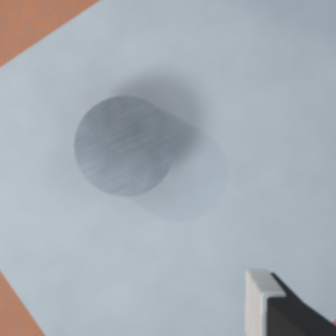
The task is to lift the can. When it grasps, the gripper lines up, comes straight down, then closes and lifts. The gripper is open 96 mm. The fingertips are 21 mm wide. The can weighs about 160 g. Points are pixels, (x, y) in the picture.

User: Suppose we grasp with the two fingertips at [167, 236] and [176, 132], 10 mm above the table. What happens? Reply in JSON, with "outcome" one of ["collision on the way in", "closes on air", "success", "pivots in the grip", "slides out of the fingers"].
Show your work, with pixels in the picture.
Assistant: Way in: a finger hits the can at [165, 132].
Answer: {"outcome": "collision on the way in"}
